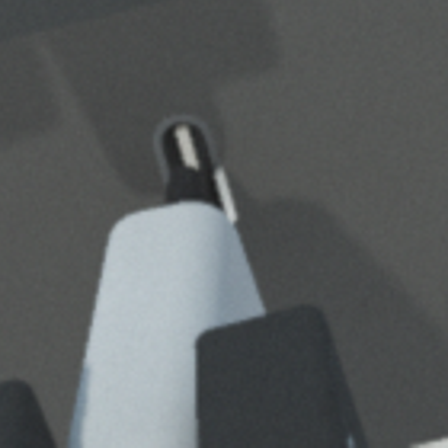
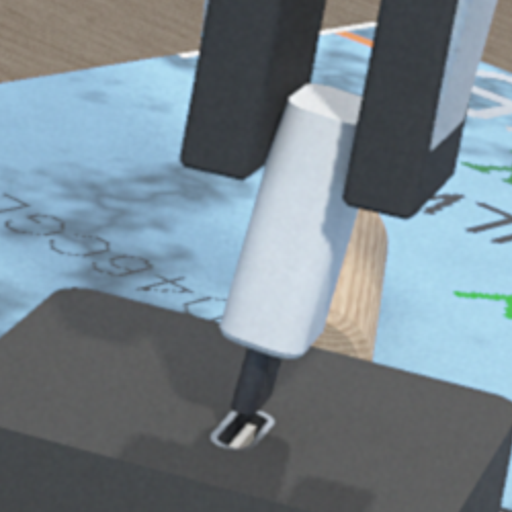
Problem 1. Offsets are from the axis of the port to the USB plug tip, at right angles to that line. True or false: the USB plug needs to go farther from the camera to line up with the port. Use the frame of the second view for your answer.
False
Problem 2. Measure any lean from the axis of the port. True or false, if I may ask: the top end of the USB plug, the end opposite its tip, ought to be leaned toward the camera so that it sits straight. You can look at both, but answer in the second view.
True
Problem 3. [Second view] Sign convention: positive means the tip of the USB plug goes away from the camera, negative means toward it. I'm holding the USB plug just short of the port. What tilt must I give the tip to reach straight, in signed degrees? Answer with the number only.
3
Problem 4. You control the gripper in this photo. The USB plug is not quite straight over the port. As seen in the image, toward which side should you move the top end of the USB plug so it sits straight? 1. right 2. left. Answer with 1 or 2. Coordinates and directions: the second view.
2
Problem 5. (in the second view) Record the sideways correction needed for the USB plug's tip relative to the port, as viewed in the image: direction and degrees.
Right, 6°
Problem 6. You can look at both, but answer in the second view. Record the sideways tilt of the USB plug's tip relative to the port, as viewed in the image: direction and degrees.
Left, 6°
